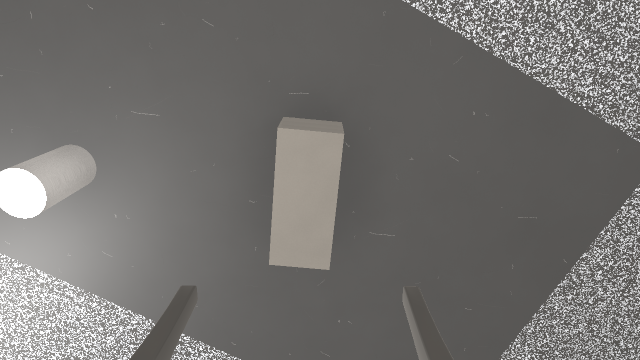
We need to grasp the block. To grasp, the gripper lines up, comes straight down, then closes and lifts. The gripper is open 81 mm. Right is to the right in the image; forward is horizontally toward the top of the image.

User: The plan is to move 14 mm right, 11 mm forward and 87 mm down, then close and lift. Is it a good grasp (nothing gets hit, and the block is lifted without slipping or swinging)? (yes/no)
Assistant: yes

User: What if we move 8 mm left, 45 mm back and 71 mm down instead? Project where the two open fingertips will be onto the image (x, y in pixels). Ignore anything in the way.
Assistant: (224, 294) and (364, 294)

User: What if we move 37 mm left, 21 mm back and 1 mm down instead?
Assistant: (114, 334) and (309, 335)

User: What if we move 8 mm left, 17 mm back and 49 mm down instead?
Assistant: (211, 269) and (370, 269)

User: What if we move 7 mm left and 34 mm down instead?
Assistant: (201, 253) and (375, 253)

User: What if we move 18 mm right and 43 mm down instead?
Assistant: (258, 244) and (424, 244)

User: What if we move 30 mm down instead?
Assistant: (215, 257) and (391, 257)

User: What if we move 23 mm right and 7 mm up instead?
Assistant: (252, 303) and (467, 304)

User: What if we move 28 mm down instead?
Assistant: (214, 259) and (392, 259)
